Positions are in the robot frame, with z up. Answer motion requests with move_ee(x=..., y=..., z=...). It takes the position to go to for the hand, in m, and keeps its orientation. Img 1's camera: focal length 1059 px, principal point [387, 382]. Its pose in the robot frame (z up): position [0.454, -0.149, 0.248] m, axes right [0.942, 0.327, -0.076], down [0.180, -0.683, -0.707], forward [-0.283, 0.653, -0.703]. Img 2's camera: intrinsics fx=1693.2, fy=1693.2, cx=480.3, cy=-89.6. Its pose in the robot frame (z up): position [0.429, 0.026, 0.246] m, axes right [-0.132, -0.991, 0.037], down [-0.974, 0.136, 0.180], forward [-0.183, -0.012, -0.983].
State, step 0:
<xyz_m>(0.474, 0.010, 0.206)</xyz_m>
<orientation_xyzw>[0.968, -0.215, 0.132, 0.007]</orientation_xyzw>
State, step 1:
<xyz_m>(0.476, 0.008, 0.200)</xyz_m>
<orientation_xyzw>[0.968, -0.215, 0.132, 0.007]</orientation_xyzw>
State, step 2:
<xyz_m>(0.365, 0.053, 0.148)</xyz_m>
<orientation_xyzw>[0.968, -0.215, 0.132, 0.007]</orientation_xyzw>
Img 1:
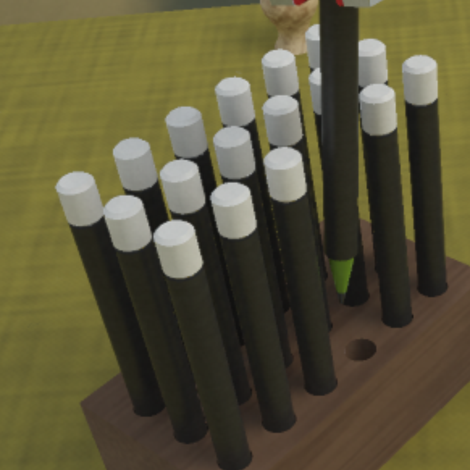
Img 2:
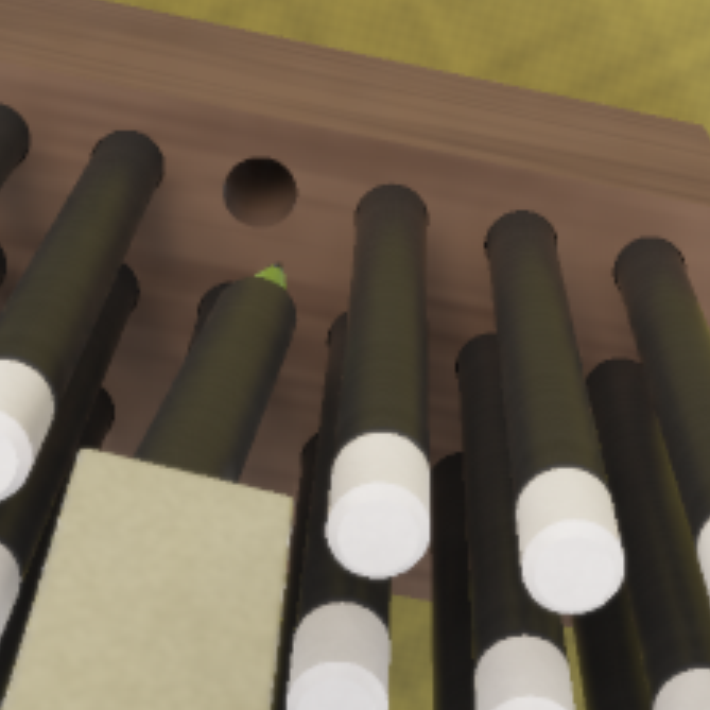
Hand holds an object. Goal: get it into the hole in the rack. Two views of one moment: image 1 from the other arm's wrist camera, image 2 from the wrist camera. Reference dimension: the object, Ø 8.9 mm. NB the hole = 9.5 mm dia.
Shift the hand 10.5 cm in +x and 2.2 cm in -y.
move_ee(x=0.470, y=0.031, z=0.148)
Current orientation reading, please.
[0.968, -0.215, 0.132, 0.007]
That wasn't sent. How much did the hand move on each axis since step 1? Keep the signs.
(-0.111, 0.045, -0.052)
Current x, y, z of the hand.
(0.365, 0.053, 0.148)
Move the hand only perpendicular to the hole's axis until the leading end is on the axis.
move_ee(x=0.367, y=0.057, z=0.148)
